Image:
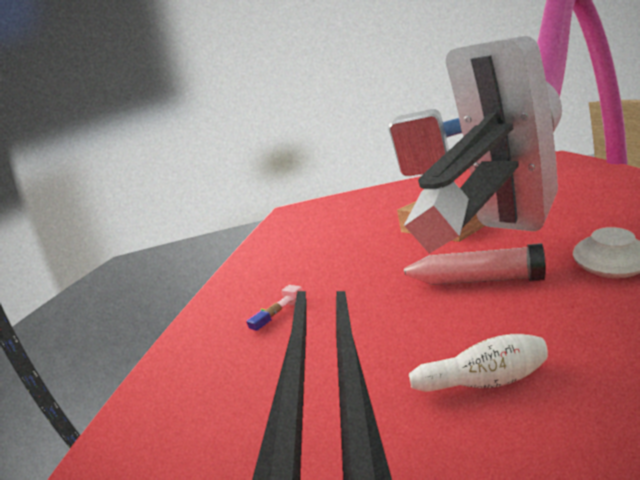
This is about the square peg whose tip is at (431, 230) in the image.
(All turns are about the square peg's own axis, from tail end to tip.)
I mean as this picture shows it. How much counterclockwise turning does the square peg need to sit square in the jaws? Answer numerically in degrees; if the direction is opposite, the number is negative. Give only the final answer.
-29.7

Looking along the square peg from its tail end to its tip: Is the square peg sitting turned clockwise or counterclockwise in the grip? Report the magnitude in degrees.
clockwise, 29.7°

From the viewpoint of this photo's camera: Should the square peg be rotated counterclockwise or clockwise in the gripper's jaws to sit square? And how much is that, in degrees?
clockwise, 29.7°

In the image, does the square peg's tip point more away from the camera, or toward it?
toward

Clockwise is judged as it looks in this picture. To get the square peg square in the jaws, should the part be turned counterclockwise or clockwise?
clockwise
